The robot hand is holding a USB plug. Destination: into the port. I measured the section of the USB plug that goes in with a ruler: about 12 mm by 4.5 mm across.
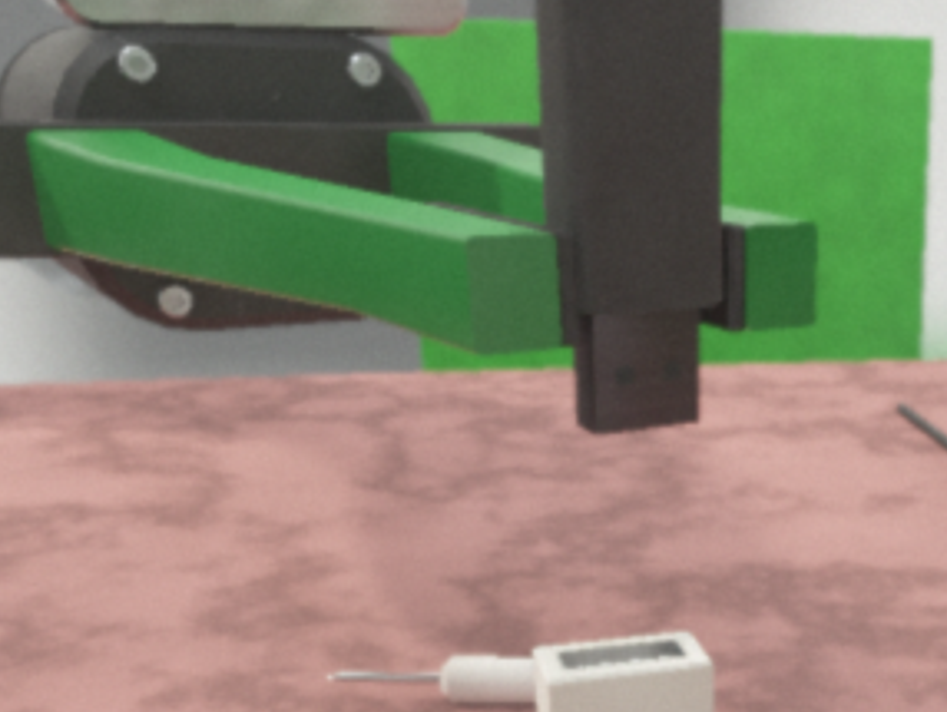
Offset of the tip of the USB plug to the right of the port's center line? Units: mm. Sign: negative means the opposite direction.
+2.7
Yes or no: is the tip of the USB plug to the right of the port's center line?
yes
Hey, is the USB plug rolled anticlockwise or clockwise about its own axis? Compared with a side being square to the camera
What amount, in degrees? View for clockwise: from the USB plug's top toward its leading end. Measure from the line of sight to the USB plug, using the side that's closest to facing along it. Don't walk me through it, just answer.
anticlockwise, 27.8°
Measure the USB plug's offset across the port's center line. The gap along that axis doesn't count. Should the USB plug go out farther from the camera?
No
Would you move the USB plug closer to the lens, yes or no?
Yes
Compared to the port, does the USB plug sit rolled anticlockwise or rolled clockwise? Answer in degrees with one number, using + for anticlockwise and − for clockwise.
+15.7
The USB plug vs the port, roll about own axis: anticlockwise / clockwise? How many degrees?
anticlockwise, 15.7°
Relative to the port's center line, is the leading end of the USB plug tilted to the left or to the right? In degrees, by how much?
left, 0.9°
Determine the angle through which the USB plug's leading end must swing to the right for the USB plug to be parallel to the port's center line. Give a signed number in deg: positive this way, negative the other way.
+0.9
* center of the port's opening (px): (622, 654)
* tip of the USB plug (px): (639, 424)
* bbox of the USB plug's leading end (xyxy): [574, 413, 701, 437]
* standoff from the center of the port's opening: 24.0 mm
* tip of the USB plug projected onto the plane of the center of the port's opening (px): (647, 645)
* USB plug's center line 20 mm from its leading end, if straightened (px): (631, 217)
